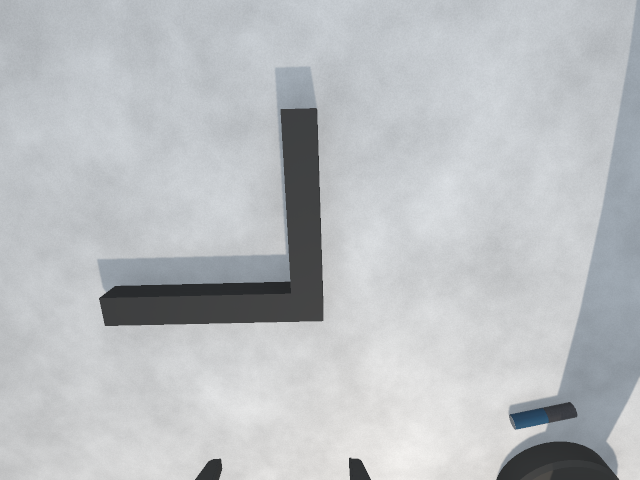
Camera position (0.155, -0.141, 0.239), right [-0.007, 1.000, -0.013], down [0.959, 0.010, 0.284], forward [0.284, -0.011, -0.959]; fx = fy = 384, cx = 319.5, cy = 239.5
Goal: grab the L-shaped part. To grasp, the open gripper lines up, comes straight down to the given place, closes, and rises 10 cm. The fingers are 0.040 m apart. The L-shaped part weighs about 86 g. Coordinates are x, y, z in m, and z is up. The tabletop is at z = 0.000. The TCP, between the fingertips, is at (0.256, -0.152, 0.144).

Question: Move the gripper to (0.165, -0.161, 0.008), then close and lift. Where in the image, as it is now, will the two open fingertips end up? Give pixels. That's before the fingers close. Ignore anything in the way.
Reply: (257, 144) and (325, 142)

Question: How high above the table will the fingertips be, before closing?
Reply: 0.008 m

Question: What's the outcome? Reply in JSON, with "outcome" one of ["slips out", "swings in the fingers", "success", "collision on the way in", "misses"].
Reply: {"outcome": "success"}

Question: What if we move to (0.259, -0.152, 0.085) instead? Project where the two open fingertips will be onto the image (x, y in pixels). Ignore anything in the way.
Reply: (255, 361) and (341, 360)

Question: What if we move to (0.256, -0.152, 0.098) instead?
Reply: (249, 372) and (342, 371)

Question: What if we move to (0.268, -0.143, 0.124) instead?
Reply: (261, 442) and (369, 442)

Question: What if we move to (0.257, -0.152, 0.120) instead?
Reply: (238, 410) and (345, 409)

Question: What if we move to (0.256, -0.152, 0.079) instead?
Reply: (257, 348) and (340, 347)

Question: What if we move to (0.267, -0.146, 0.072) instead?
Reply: (271, 360) and (351, 359)
